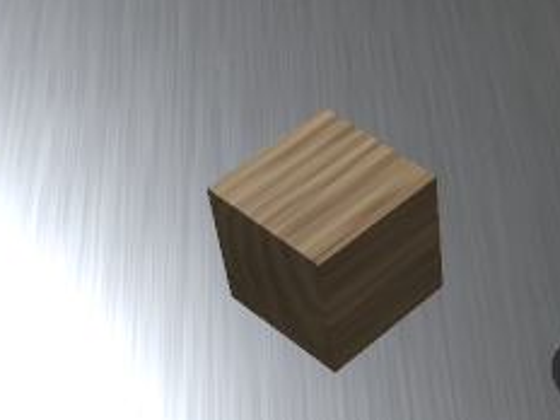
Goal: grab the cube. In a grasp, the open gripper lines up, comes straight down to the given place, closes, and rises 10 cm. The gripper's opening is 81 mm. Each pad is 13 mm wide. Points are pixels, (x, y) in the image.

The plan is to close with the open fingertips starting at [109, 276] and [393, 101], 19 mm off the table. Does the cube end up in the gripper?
No
